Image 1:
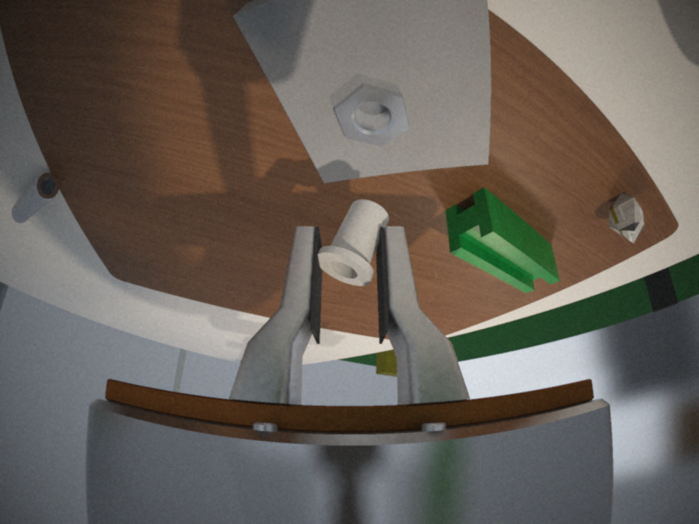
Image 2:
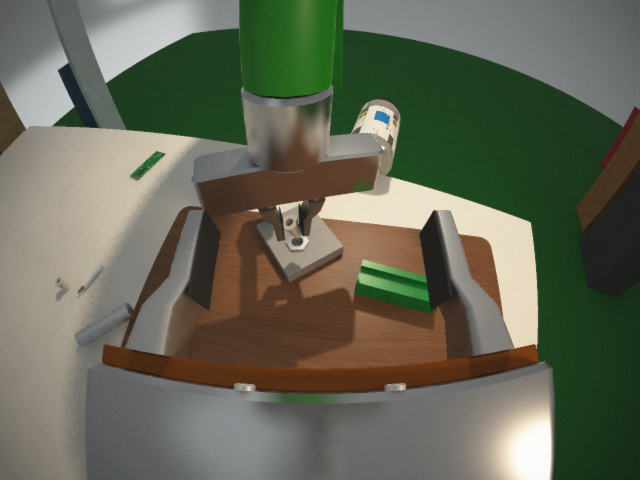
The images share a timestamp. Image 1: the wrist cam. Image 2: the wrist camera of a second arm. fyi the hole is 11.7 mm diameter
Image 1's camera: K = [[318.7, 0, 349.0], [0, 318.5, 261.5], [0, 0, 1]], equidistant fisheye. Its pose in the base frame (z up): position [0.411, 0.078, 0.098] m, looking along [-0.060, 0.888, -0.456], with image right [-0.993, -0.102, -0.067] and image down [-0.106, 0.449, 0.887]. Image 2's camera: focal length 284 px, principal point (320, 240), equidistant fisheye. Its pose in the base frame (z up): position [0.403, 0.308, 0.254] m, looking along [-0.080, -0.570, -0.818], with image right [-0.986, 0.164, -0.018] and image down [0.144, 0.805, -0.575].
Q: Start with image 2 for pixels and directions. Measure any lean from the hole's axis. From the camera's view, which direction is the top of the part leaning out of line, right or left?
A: Left
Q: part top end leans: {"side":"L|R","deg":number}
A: {"side":"L","deg":19}
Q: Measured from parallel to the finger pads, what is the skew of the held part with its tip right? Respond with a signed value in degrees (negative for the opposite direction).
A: 23
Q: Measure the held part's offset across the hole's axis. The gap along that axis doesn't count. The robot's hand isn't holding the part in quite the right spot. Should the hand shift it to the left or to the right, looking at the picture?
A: It should shift it to the left.
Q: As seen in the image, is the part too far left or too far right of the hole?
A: Too far right
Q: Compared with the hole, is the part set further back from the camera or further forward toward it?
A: Further forward
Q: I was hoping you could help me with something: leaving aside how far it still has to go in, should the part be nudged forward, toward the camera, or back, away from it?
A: back
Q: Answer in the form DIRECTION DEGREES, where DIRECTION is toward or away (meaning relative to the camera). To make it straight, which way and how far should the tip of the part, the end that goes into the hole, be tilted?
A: toward 2
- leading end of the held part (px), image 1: (369, 213)
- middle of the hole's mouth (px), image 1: (372, 118)
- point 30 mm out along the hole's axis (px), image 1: (370, 190)
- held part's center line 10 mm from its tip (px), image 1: (356, 241)
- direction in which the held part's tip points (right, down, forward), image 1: [0.38, -0.82, 0.42]
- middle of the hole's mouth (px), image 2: (297, 241)
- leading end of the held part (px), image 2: (297, 233)
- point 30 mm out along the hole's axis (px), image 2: (294, 222)
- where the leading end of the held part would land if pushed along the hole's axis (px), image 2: (300, 250)
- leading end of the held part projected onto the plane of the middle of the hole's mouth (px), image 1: (372, 145)
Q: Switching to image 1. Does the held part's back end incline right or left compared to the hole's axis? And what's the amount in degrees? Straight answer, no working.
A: 19° left
